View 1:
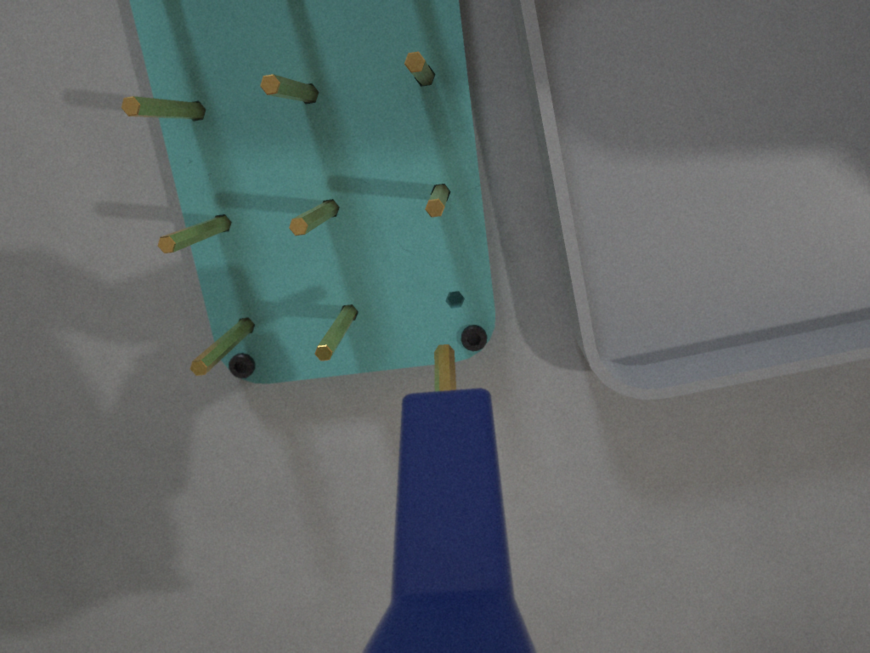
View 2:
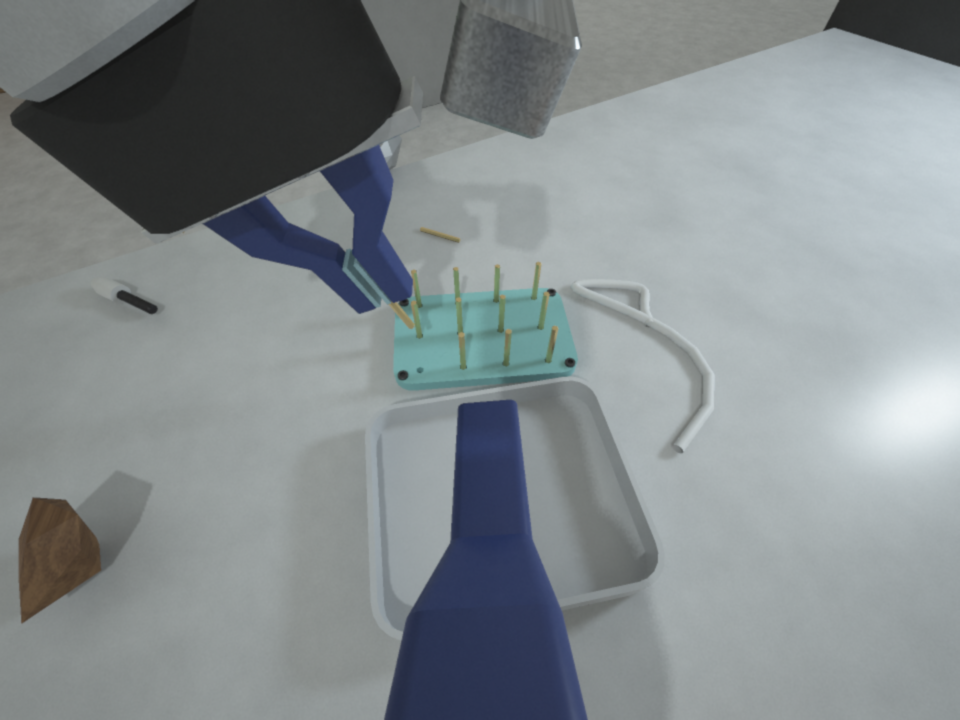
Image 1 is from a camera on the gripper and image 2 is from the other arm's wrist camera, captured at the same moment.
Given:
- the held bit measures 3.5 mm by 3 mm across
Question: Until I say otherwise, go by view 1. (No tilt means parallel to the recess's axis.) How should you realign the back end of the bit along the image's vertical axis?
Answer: Tilt it up

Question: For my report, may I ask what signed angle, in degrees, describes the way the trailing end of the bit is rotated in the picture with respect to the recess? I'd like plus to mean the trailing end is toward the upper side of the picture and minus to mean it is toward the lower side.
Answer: -21°

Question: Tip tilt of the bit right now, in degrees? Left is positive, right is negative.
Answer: +3°

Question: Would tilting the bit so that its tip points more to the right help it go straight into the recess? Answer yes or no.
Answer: yes

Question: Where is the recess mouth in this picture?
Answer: (455, 299)

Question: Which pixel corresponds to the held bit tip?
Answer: (444, 350)

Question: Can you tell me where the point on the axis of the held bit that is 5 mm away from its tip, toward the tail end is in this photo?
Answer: (444, 369)

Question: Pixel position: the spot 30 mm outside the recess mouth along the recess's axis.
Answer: (452, 341)

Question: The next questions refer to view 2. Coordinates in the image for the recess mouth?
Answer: (420, 370)

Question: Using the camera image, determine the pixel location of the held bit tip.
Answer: (412, 326)

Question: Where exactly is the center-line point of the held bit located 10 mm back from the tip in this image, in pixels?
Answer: (401, 314)

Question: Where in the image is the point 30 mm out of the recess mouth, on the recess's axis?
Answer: (413, 335)

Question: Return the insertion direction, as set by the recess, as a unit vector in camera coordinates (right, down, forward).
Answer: [0.00, 0.59, 0.81]

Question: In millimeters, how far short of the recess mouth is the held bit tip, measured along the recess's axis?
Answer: 35.0 mm

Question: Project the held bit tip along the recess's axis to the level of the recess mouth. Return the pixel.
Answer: (420, 368)

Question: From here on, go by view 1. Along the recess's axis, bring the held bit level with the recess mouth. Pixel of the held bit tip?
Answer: (449, 300)
